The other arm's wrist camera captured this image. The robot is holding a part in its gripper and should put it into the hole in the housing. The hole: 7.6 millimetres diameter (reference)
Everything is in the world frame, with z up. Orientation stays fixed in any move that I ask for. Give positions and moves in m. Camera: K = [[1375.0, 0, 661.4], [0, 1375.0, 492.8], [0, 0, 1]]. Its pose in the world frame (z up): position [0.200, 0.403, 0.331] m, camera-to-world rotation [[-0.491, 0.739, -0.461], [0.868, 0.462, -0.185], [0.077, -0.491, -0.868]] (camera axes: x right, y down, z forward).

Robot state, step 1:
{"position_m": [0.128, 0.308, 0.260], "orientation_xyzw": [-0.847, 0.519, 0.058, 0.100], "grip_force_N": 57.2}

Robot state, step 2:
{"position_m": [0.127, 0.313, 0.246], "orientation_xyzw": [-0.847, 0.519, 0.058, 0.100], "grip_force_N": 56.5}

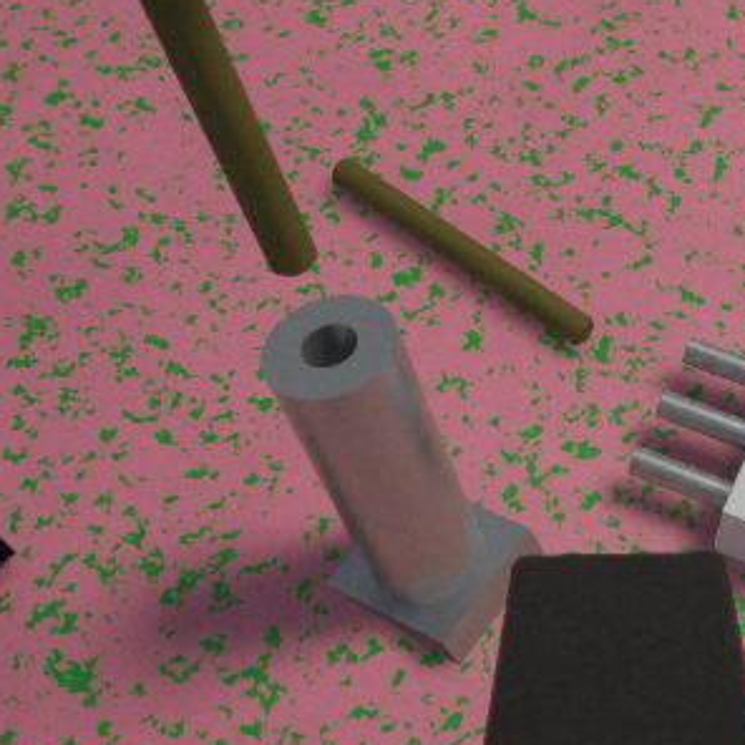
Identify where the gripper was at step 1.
[0.128, 0.308, 0.260]

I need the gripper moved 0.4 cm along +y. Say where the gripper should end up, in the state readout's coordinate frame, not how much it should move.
[0.127, 0.317, 0.246]
